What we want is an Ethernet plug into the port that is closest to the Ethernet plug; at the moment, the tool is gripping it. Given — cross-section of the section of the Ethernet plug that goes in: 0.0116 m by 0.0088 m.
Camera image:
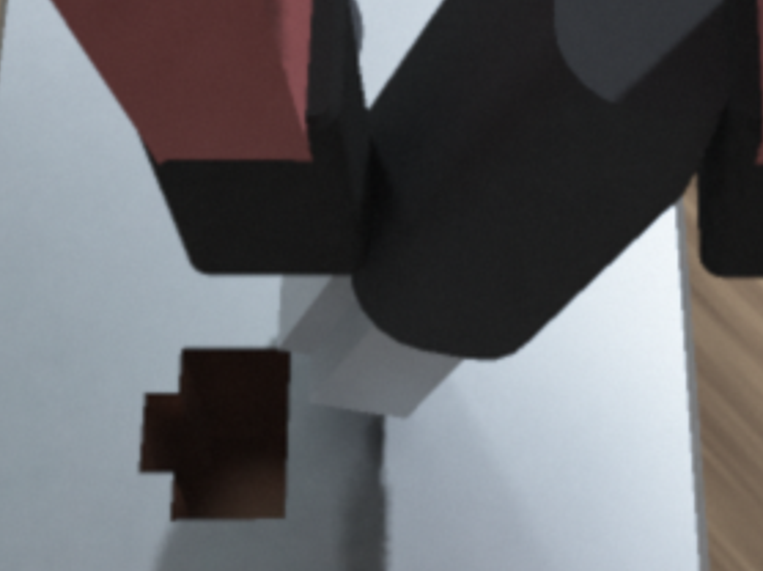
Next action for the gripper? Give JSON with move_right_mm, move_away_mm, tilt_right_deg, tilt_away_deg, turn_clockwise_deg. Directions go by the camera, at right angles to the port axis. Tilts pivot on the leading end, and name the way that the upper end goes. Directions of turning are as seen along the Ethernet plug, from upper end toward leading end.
{"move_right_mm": -9.5, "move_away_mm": -3.4, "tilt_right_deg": -22, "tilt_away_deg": 7, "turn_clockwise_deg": -1}
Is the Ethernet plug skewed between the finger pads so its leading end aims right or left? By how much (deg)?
24° left
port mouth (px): [232, 431]
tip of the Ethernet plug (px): [359, 330]
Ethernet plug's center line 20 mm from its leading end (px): [478, 189]
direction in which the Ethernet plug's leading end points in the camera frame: [-0.43, 0.37, 0.82]
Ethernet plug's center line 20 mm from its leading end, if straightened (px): [335, 166]
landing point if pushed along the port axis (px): [362, 355]
